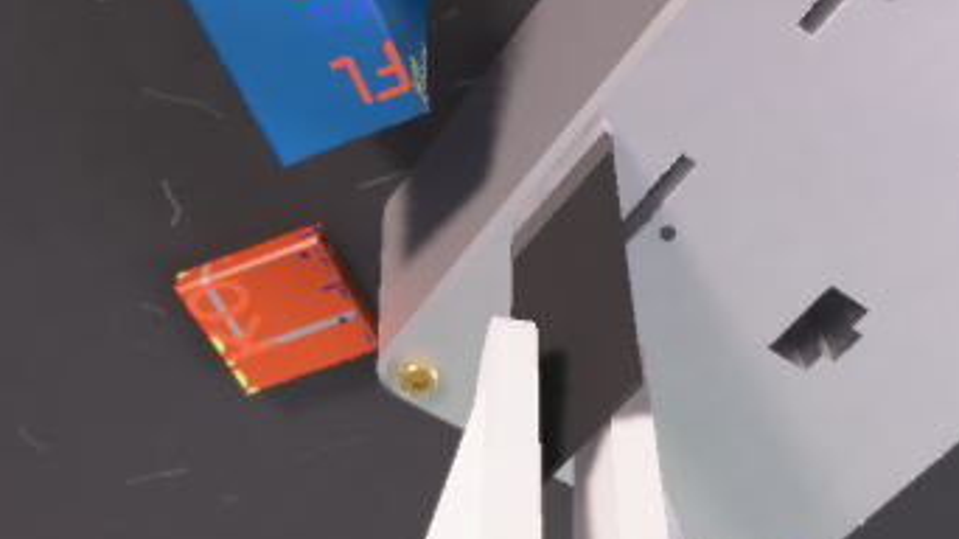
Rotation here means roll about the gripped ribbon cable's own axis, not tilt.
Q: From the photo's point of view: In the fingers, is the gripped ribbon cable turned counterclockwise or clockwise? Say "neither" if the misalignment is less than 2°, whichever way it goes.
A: clockwise
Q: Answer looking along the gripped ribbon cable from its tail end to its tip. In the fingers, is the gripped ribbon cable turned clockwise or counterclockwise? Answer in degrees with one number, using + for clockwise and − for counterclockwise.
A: +28
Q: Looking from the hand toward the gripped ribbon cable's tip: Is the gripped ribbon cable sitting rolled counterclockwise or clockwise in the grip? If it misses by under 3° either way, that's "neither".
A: clockwise
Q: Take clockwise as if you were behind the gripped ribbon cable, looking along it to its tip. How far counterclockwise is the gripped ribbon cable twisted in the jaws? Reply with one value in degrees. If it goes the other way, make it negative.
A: -28
